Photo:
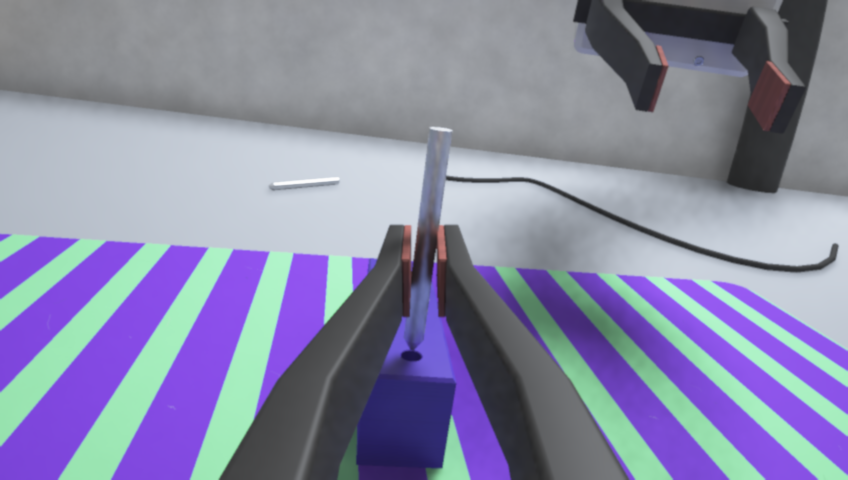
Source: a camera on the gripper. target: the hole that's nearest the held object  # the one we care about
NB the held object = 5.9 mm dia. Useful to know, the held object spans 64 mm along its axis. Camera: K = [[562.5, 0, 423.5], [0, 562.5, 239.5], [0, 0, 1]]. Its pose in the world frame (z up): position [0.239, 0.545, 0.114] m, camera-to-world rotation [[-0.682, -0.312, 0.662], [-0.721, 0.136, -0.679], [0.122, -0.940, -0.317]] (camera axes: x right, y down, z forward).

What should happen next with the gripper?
It's lined up and straight, so push it straight in.
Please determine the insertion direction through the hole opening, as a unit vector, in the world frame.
[0.00, 0.00, -1.00]
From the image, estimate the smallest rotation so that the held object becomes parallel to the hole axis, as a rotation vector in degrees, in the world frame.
[0, 0, 0]
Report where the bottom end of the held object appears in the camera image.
(412, 348)
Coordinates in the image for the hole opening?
(411, 355)
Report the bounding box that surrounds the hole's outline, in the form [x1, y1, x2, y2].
[400, 349, 421, 361]
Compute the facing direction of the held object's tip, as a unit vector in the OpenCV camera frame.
[-0.12, 0.94, 0.31]
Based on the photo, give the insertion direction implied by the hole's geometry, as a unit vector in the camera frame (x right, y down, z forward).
[-0.12, 0.94, 0.32]
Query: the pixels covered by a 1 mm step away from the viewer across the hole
1.8
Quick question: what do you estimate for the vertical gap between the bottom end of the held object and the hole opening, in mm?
2.1
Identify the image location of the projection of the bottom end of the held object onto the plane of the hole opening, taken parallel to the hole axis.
(411, 355)
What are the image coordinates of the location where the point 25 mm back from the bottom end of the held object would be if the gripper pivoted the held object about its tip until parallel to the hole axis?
(422, 269)
